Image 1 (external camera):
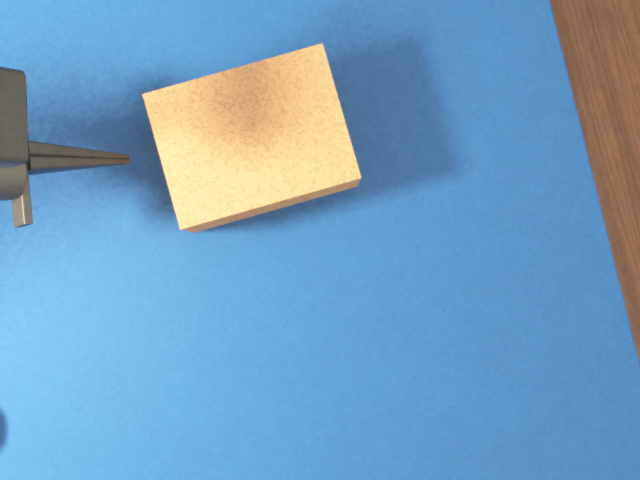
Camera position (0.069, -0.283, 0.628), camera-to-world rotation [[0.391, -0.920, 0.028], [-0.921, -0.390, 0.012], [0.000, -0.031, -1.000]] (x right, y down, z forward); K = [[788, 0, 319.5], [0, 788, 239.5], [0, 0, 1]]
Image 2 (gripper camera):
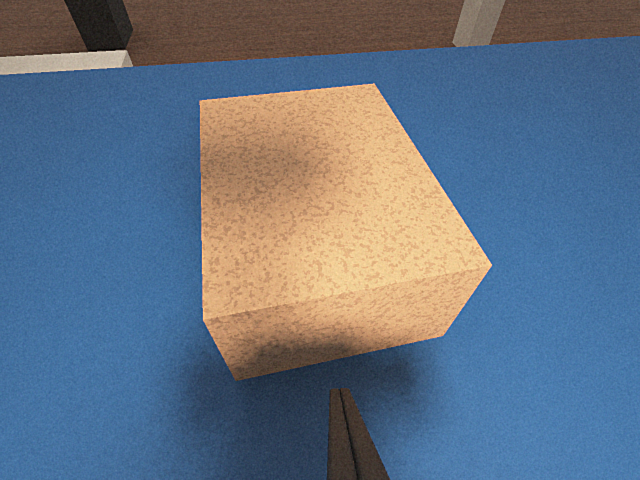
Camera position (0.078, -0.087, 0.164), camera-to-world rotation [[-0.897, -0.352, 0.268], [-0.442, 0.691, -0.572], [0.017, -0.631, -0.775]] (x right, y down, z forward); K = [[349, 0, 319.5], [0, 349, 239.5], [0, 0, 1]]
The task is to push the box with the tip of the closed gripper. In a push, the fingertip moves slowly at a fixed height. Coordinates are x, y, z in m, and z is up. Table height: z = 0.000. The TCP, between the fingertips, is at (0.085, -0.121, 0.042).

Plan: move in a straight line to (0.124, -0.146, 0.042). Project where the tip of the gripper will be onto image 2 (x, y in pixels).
(276, 289)

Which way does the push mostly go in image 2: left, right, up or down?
up

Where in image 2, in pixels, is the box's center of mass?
(314, 211)

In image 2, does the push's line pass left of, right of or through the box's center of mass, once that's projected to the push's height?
Left of it

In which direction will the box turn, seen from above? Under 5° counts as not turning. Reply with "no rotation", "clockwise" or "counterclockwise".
clockwise
